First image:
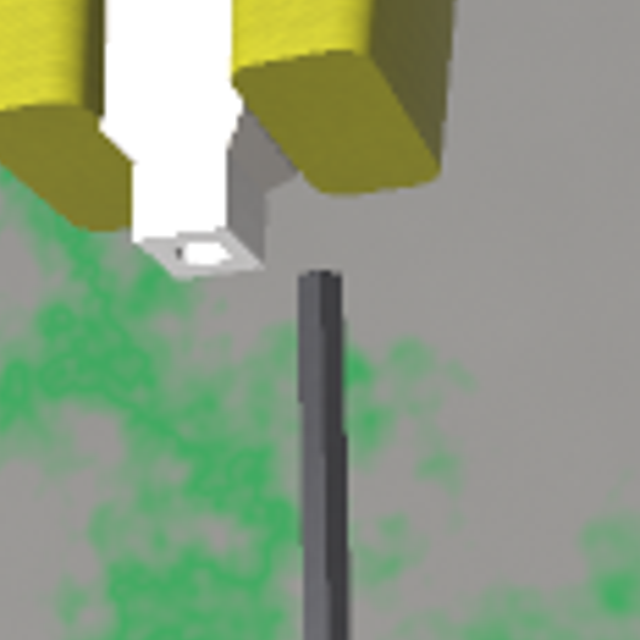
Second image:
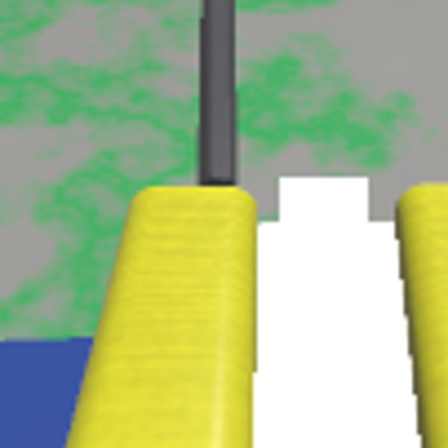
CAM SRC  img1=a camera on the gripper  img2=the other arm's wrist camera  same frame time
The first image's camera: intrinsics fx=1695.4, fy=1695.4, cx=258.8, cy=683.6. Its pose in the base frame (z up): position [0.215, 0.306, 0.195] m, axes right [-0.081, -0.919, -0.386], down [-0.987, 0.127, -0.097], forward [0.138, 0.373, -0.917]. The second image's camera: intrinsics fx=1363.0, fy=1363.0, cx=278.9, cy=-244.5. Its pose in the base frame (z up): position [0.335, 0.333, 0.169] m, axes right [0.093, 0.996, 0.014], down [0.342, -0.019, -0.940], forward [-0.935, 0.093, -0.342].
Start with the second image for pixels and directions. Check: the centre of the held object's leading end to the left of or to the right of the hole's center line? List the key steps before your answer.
Leading end at [217, 192], hole at [322, 212]
Gap along the axis ≈ 2.5 mm
Pushed straight in, it lands at [216, 216]
Its miss has a component of 106.2 px to the left
Scale that way ≈ 13.92 px/mm
Offset = 106.2 / 13.92 = 7.6 mm
So: left
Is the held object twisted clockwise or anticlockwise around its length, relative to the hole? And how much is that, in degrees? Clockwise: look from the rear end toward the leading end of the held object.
Can't tell exactly from this view: somewhere between 38° clockwise and 7° clockwise. I'd look again from closer, or from another side.
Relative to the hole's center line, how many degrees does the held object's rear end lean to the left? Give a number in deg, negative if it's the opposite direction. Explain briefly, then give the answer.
Leading end at [217, 192]
20 mm back along its center line: [217, 35]
If it were straight, that would be at [226, 35]
The difference has a component of 8.8 px to the left
At about 11.49 px/mm, that's 8.8 / 11.49 = 0.8 mm
Its rear end leans asin(0.8 / 20) = 2° that way, so its leading end points to the right
So: 2
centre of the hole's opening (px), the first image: [200, 253]
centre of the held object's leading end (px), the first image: [319, 278]
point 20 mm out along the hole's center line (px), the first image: [191, 576]
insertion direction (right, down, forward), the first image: [0.02, -0.99, 0.15]
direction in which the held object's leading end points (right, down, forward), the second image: [0.04, 0.39, -0.92]
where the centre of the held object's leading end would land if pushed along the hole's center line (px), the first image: [320, 238]
